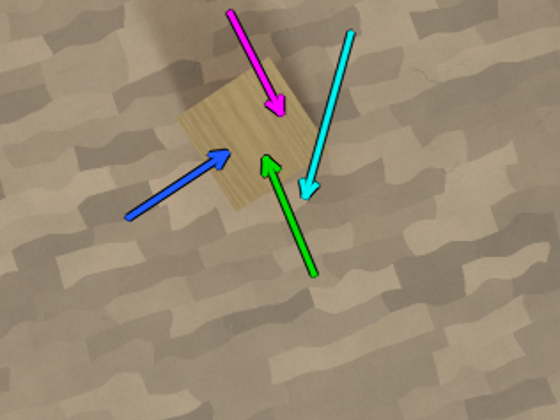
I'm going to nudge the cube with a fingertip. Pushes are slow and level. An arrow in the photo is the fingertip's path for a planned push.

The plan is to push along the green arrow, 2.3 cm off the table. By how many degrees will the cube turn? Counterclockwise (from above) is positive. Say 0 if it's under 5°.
0
